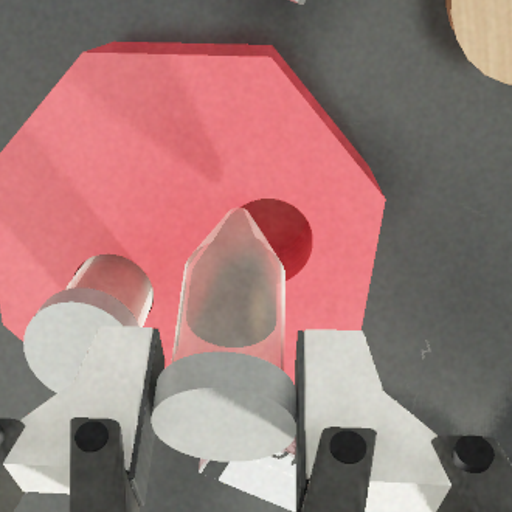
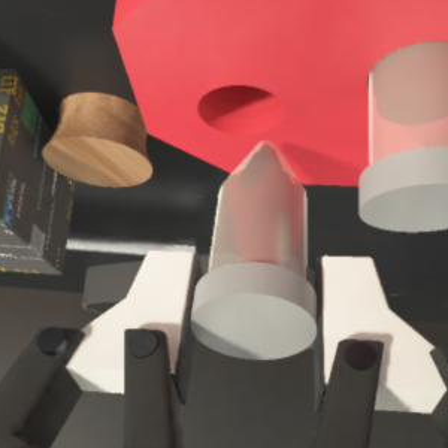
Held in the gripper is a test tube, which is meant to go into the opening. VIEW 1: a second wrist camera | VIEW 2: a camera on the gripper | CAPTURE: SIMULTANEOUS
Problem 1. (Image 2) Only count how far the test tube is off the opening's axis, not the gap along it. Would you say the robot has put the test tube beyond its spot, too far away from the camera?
Yes
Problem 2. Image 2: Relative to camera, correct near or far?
Near
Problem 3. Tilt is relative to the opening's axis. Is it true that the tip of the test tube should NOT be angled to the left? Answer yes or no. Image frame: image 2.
no
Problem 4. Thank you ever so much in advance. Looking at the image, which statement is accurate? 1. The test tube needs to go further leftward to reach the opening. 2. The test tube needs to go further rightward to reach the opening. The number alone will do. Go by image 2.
1
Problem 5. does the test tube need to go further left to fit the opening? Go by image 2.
yes
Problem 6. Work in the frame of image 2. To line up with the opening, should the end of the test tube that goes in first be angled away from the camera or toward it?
toward
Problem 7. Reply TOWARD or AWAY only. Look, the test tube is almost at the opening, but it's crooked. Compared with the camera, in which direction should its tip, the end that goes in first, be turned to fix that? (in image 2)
TOWARD
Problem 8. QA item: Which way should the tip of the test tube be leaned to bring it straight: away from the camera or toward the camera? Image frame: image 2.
The tip should be leaned 22° toward the camera.
